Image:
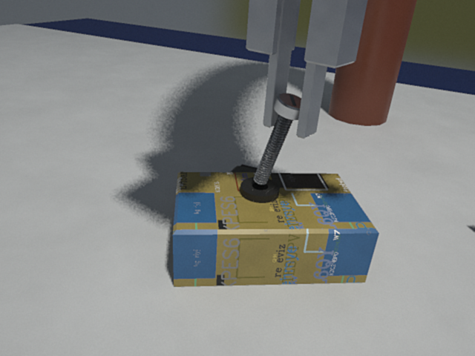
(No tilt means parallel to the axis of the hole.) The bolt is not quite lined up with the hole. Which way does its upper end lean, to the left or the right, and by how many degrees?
To the right, 13.0°

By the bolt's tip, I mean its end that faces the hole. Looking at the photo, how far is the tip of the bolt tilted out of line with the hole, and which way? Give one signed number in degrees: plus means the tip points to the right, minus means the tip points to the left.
-13.0°

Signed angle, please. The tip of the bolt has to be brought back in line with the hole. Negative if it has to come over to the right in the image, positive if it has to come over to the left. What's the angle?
-13.0°

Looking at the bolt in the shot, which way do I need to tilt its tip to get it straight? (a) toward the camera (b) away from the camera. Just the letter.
a

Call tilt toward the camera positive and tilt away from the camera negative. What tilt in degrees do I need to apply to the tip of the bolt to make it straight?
+10.2°
